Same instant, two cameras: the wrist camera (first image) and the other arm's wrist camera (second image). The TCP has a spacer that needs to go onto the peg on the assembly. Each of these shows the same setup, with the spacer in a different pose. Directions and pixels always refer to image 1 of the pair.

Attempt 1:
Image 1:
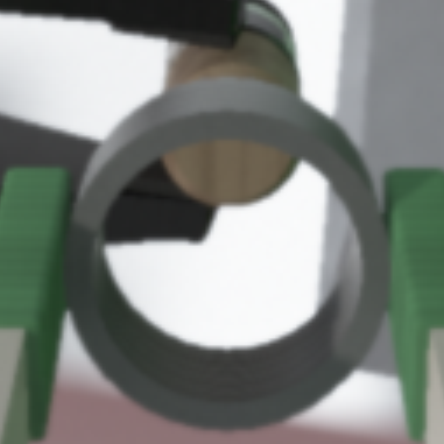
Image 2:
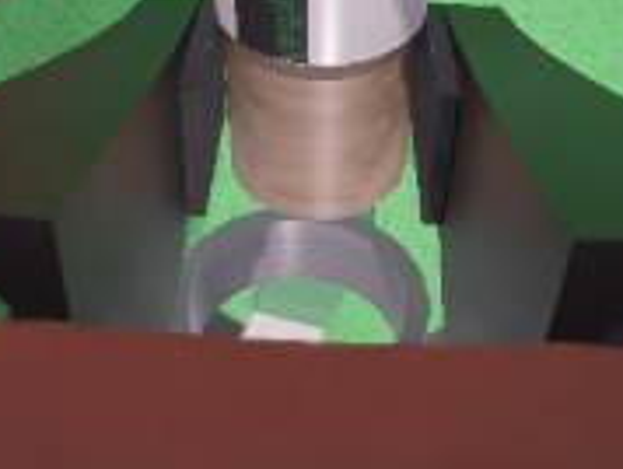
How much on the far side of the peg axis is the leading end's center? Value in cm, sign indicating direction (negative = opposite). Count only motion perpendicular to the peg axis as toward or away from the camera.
+0.24

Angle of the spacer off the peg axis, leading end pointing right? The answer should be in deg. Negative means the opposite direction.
0

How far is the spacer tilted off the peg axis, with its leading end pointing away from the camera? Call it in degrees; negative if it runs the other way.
0
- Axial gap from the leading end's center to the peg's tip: 2.75 cm

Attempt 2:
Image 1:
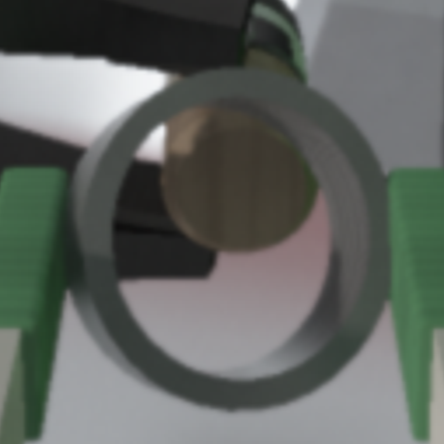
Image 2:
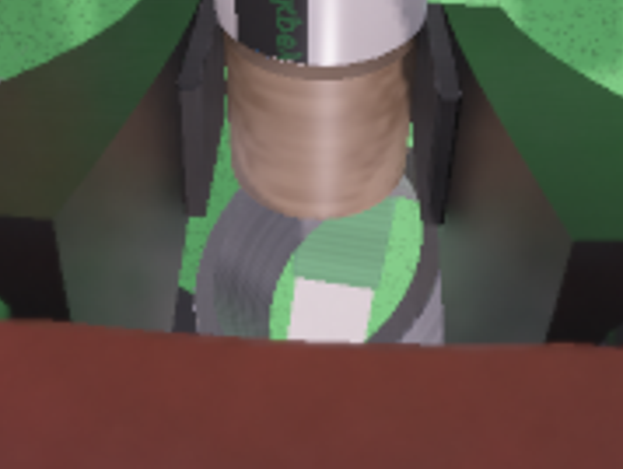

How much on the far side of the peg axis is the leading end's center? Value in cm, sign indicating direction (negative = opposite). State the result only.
-0.02

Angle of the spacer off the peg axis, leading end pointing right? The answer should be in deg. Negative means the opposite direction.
-16

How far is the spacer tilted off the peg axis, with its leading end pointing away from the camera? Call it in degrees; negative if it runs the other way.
+30
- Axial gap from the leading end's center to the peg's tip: 1.25 cm

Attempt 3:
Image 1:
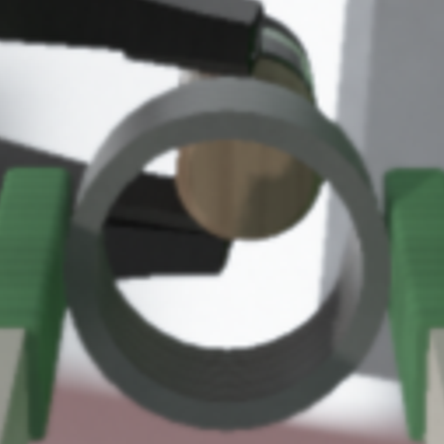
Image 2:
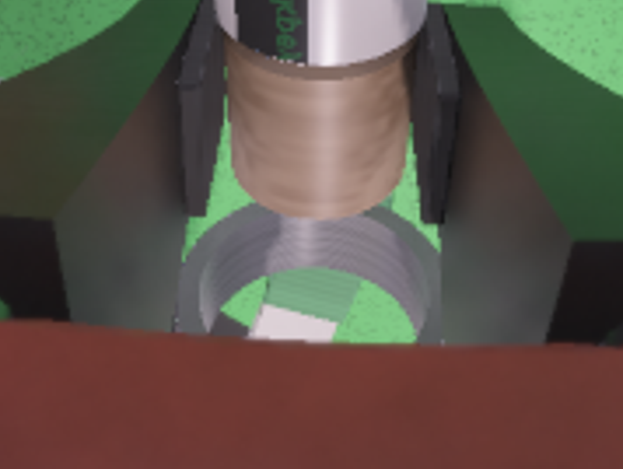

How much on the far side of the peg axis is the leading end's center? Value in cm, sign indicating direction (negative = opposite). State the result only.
-0.04

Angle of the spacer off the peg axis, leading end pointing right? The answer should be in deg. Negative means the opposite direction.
0

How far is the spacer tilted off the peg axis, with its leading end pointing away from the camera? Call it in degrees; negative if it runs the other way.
0
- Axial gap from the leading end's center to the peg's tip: 2.12 cm

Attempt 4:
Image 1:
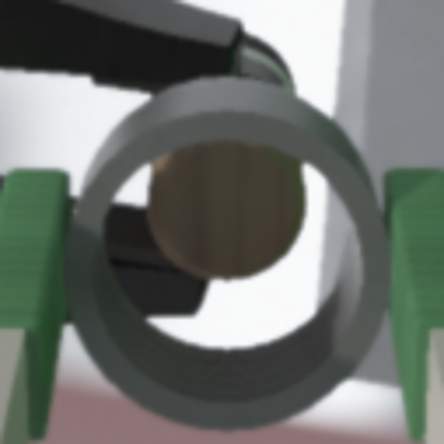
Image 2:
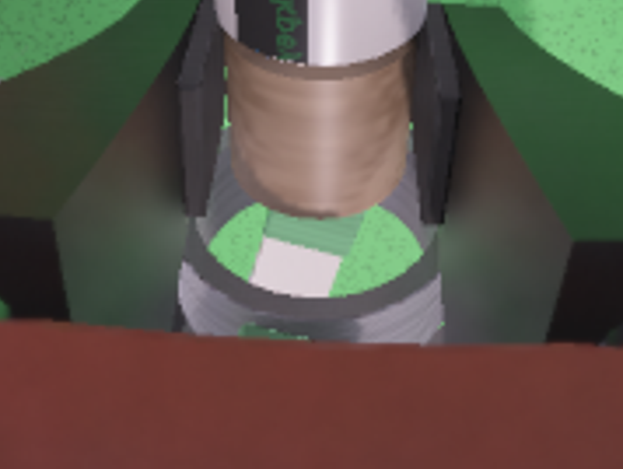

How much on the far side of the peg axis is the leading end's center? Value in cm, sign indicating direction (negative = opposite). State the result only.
0.00

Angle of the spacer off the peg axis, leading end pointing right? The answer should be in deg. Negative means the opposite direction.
0

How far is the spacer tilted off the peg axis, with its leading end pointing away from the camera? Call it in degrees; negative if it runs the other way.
0
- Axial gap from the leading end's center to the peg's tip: 0.63 cm

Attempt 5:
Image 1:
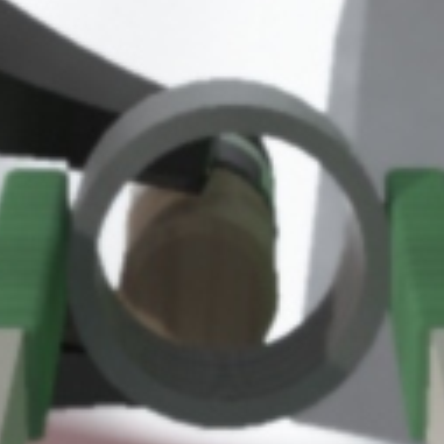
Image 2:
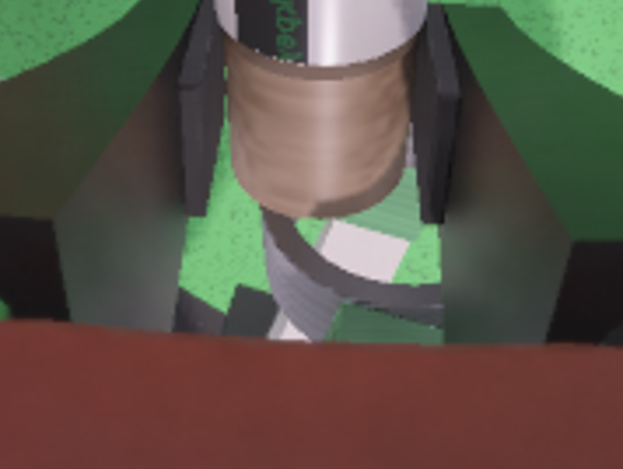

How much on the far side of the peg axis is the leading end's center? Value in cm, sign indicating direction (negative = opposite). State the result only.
-1.17

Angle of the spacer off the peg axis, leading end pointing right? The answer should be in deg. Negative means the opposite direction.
-4

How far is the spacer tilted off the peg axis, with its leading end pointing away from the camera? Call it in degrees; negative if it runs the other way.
+1
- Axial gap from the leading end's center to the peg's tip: 0.44 cm

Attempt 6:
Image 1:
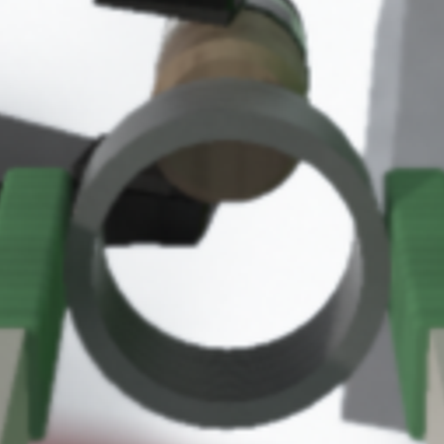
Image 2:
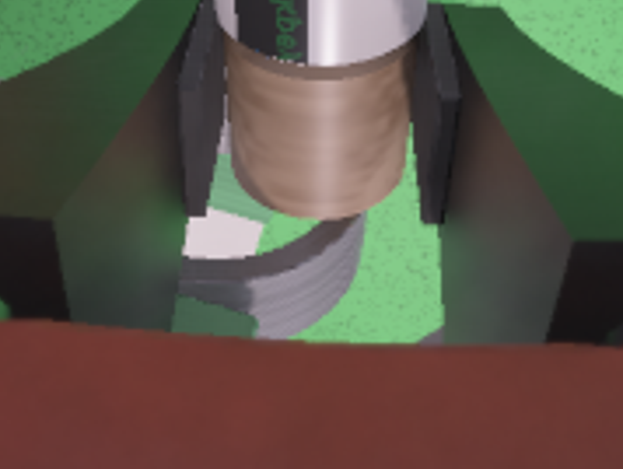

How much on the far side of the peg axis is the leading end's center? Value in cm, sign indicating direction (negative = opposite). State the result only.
+1.28

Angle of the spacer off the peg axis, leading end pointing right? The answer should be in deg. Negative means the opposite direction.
-1

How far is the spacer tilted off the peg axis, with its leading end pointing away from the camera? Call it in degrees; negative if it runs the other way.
-2
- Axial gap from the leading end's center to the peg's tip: 0.09 cm
